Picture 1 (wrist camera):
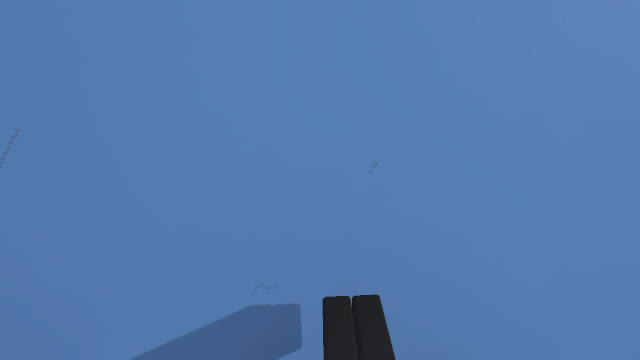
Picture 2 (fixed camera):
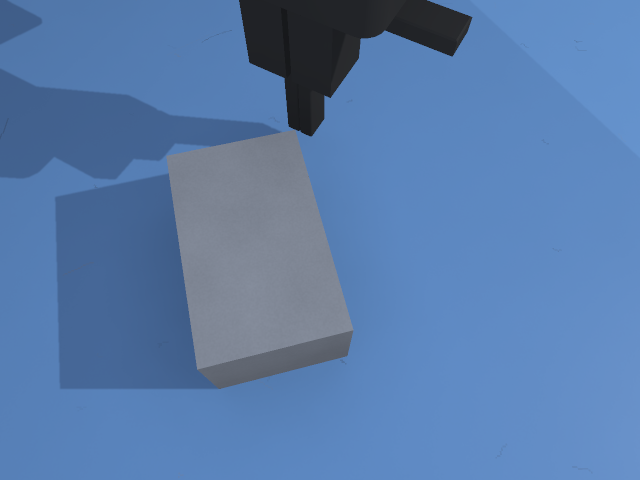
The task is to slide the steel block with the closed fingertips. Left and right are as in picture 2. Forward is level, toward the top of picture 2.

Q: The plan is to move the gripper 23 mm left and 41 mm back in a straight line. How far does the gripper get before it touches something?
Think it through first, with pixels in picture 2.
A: Path of the gripper's tip: (306, 123) to (247, 206)
Height above the table: 12 mm to 12 mm
After 15 mm, a finger hits the steel block at (294, 131).
Answer: About 15 mm
